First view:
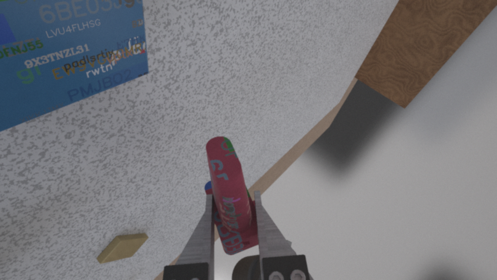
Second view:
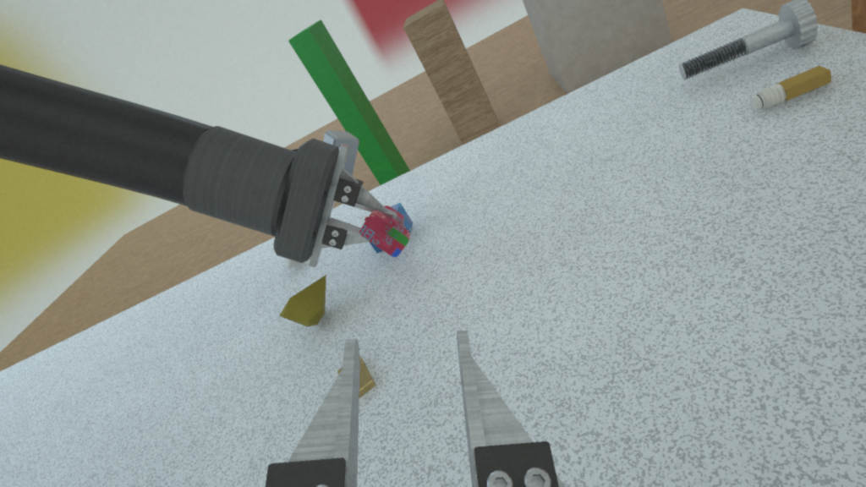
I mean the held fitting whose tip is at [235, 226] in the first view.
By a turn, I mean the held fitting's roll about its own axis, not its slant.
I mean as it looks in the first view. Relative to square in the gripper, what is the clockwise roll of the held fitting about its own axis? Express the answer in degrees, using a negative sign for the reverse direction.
-17
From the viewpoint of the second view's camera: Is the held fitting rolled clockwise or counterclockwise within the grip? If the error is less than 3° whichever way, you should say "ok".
clockwise
